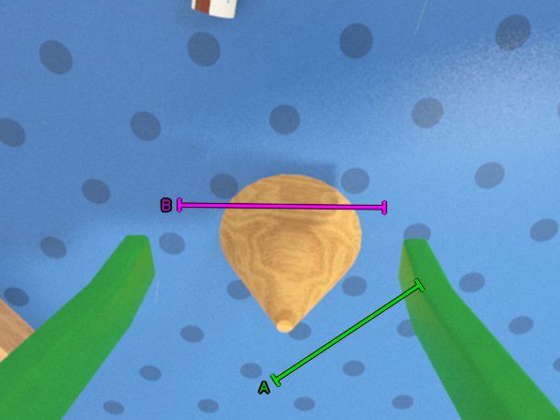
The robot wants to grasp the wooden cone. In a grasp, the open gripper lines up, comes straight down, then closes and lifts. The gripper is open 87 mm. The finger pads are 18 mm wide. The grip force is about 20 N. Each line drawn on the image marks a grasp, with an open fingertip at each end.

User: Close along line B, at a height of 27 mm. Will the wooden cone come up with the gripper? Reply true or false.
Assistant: false
